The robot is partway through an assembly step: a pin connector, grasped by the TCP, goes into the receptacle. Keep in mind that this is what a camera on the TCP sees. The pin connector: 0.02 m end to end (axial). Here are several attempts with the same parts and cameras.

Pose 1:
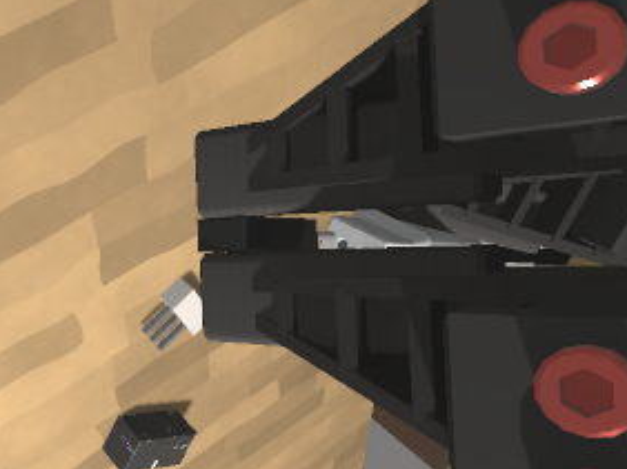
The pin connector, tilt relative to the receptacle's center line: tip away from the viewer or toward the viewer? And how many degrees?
1 degree toward
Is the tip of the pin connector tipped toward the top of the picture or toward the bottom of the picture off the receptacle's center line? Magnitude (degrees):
1 degree up
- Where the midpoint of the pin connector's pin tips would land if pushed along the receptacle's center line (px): [355, 237]

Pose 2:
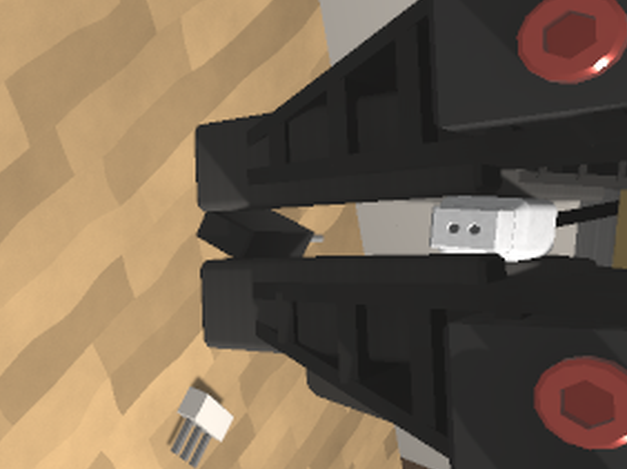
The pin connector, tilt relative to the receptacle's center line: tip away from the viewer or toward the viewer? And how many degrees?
0 degrees
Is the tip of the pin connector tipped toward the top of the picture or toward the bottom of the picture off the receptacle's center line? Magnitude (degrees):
1 degree down
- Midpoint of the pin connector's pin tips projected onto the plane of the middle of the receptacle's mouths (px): [385, 230]

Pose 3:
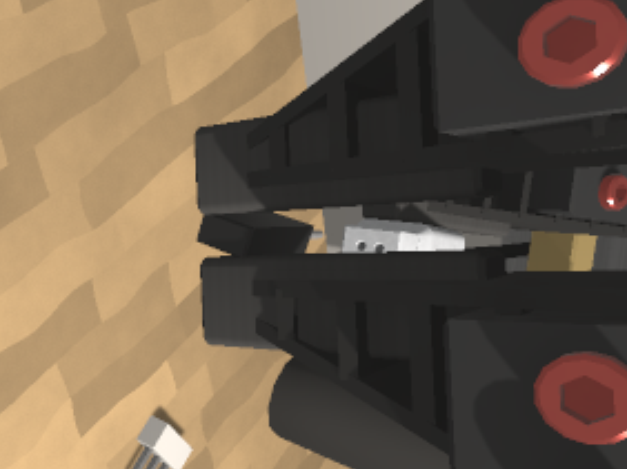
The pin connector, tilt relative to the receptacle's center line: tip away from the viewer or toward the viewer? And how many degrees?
0 degrees
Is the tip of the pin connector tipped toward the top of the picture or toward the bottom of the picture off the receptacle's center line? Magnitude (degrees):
5 degrees up
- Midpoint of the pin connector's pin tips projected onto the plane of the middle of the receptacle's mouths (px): [380, 241]

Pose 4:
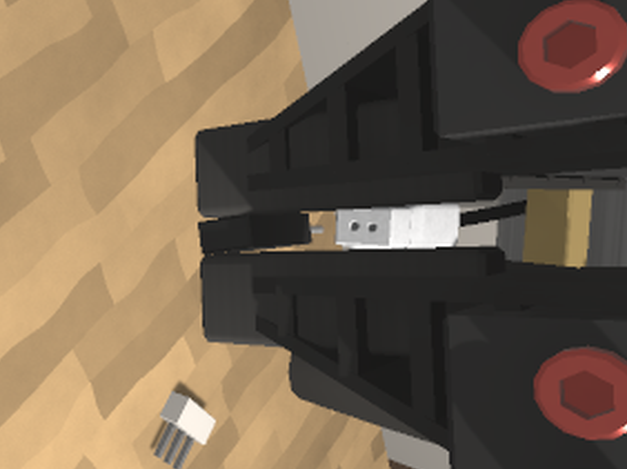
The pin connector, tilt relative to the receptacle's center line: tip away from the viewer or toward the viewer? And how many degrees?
0 degrees
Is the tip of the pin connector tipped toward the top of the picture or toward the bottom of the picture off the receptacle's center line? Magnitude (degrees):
0 degrees
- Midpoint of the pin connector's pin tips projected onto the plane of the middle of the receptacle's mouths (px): [383, 227]

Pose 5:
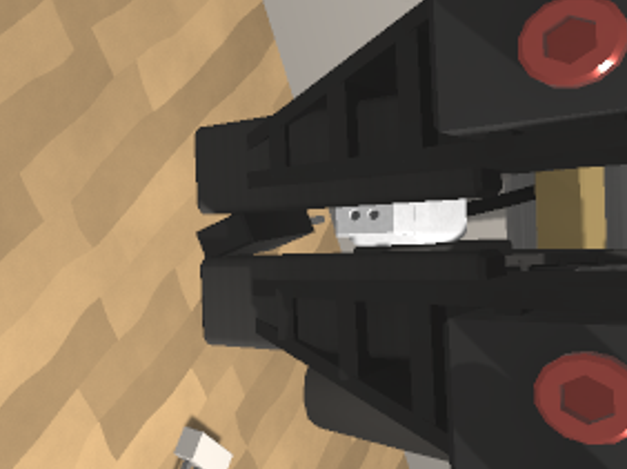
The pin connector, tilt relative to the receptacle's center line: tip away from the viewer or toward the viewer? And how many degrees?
1 degree toward
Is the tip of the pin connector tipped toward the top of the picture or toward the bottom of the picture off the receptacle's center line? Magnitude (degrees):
3 degrees up
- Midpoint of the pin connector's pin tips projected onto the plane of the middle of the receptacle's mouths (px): [364, 222]

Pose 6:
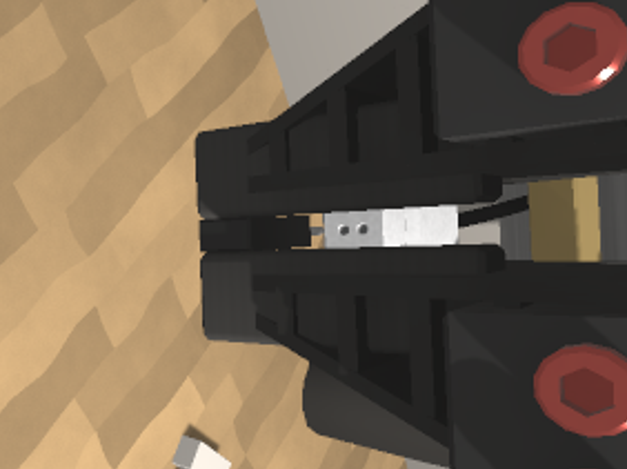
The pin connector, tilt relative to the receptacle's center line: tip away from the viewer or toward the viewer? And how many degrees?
0 degrees
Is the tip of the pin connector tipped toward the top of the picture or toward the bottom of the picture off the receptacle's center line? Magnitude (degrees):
0 degrees
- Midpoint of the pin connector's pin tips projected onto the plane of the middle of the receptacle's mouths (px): [352, 229]

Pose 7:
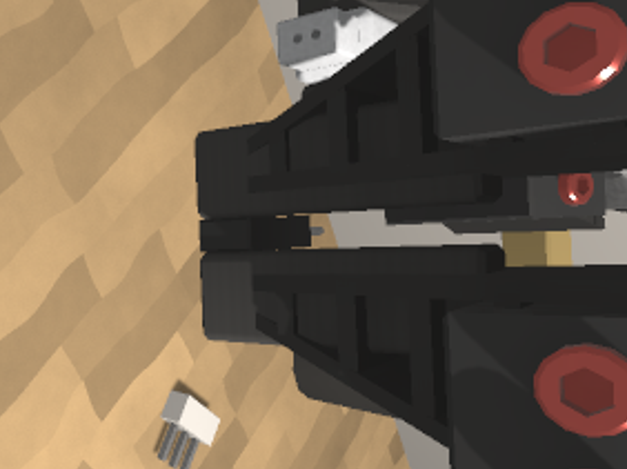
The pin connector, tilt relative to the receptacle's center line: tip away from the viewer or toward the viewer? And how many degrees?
0 degrees
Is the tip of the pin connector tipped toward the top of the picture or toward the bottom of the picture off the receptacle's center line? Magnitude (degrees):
0 degrees
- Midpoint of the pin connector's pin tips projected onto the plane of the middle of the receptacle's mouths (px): [339, 230]

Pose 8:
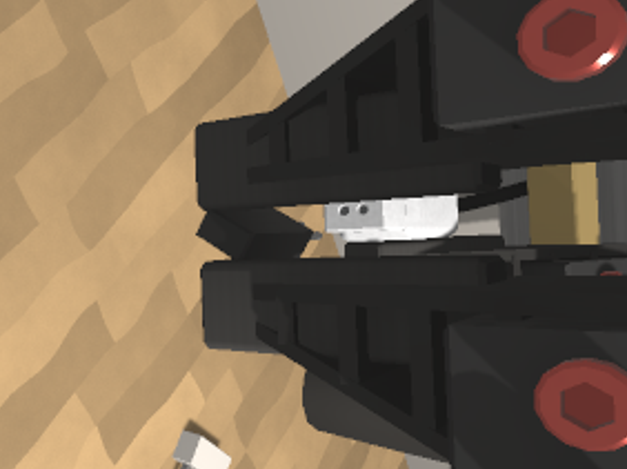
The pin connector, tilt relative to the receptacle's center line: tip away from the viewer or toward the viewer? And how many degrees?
0 degrees
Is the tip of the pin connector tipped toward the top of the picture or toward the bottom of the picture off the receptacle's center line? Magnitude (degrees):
0 degrees
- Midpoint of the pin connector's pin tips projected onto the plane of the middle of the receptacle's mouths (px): [355, 228]
